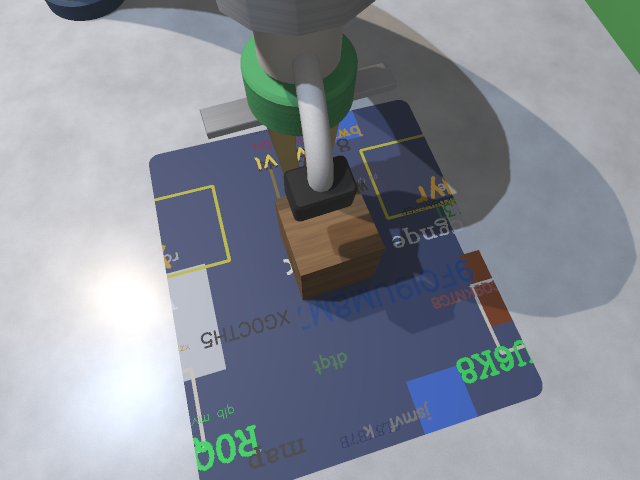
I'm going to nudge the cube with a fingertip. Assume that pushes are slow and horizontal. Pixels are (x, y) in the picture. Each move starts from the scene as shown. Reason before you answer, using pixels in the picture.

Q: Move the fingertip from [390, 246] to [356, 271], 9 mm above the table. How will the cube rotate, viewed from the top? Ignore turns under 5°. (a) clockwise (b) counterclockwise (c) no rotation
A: Center of mass: [327, 240]
Looking along the push, its line passes 29 mm left of the center of mass.
Pushing on the left turns it clockwise.
Answer: a

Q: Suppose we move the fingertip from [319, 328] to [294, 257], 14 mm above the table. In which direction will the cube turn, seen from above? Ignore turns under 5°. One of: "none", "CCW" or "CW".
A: Center of mass: [327, 240]
Looking along the push, its line passes 27 mm left of the center of mass.
Pushing on the left turns it clockwise.
Answer: CW
